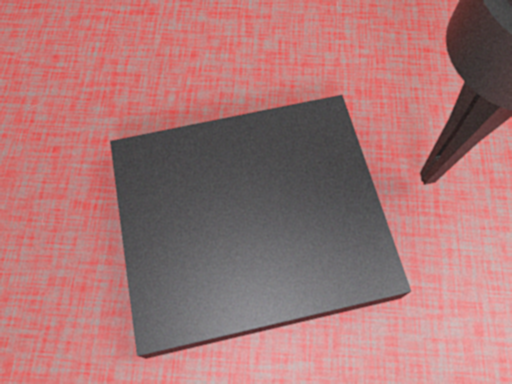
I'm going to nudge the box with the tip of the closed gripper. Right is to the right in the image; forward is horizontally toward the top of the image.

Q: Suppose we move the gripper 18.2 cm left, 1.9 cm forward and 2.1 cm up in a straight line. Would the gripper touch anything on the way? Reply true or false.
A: true
